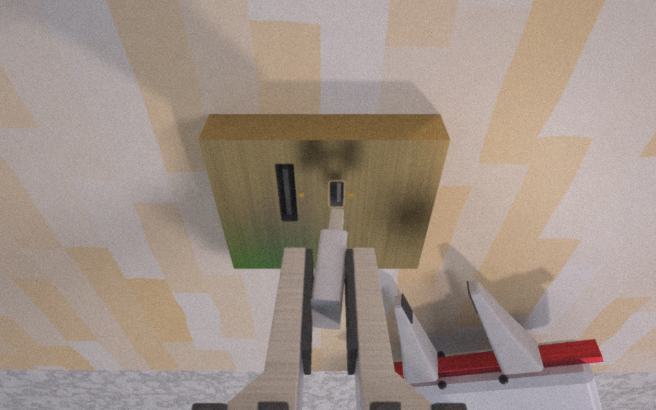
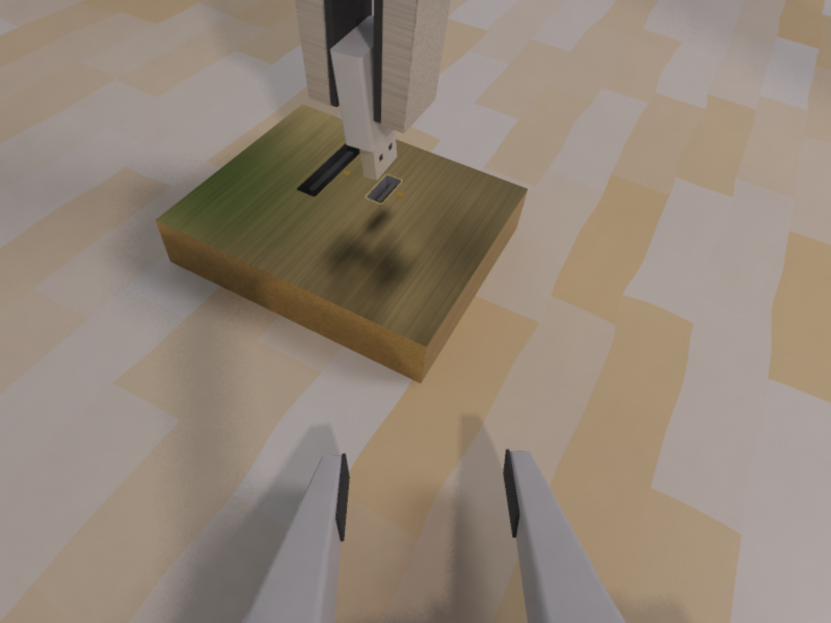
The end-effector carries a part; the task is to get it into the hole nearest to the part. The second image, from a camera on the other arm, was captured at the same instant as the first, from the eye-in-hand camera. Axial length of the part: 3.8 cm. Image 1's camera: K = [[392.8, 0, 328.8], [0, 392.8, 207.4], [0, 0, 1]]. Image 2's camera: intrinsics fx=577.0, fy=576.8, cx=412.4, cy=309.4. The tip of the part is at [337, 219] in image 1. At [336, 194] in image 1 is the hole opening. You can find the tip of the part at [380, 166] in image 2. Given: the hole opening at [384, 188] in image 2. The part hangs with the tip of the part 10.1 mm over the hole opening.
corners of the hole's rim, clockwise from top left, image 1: [329, 181], [344, 181], [343, 206], [329, 206]
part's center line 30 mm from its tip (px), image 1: [328, 291]
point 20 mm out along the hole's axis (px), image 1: [337, 233]
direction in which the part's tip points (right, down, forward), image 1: [0.10, -0.74, 0.66]
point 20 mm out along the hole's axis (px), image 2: [386, 131]
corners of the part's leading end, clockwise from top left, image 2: [384, 153], [397, 156], [377, 181], [363, 177]
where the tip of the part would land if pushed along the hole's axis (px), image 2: [379, 194]
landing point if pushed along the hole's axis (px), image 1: [336, 200]

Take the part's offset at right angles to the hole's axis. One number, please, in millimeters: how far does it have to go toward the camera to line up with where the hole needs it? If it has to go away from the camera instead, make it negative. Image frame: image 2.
-3 mm

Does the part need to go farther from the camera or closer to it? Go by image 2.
Farther from the camera, by 3 mm.

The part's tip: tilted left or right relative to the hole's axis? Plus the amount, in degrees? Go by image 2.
right, 7°

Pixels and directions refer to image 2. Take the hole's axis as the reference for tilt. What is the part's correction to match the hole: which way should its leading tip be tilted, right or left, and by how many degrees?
Left, 7 degrees

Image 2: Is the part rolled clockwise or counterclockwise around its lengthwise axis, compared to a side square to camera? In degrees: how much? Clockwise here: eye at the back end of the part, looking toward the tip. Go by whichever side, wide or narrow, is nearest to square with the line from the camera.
clockwise, 34°

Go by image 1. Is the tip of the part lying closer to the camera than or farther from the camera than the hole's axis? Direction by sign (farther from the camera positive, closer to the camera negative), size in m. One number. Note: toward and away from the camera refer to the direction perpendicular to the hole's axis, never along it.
0.003

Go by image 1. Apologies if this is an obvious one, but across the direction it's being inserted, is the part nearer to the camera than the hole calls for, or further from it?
further
